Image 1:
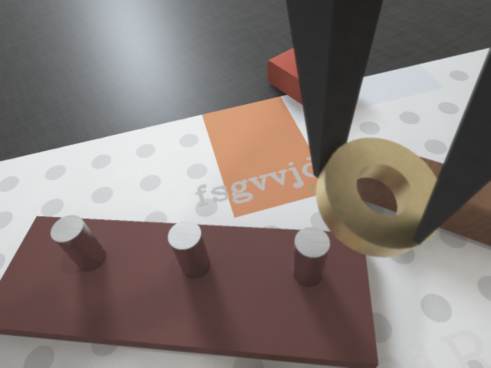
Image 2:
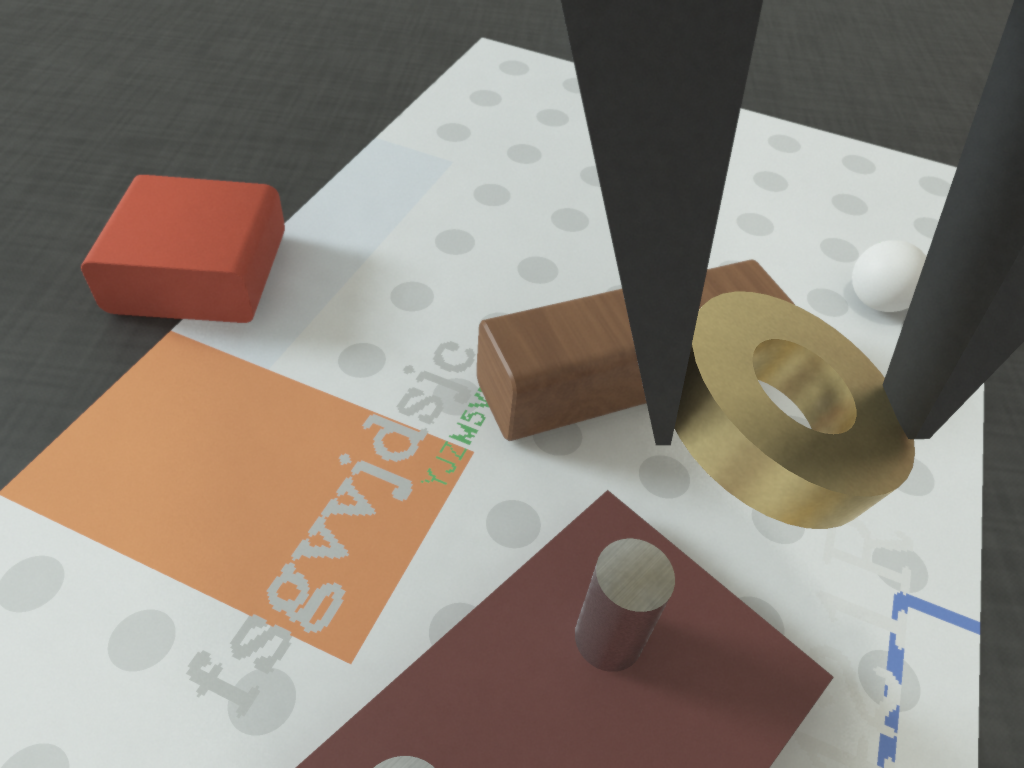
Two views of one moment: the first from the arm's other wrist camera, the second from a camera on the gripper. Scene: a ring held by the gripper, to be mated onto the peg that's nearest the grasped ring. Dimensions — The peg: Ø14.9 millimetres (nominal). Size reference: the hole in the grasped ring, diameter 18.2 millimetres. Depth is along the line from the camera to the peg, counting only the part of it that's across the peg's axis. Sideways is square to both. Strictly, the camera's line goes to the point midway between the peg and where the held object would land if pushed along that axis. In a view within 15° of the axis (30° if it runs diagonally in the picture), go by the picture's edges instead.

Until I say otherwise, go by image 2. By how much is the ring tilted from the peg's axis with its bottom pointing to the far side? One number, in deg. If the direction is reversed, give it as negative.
-9

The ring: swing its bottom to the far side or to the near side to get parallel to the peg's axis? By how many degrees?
9 deg to the far side

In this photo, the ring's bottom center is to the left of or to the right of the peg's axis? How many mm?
9 mm right

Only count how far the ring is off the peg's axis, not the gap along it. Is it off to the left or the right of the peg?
right

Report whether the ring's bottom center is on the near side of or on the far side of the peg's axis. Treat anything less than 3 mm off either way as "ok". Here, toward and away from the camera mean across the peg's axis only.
Far side

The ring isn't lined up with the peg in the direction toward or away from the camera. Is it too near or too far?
Too far

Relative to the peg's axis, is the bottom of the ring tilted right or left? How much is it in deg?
15 deg left

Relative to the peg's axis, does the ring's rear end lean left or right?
Right
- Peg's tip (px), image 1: [312, 241]
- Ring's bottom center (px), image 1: [371, 201]
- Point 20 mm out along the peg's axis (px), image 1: [316, 215]
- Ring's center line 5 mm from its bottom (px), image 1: [378, 195]
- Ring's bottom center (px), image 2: [766, 421]
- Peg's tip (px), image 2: [635, 573]
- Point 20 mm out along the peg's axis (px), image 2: [658, 518]
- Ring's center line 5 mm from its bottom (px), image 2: [785, 402]
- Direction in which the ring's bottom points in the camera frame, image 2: [-0.36, 0.61, 0.70]
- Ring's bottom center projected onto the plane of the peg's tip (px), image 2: [707, 533]
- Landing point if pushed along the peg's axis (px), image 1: [354, 253]
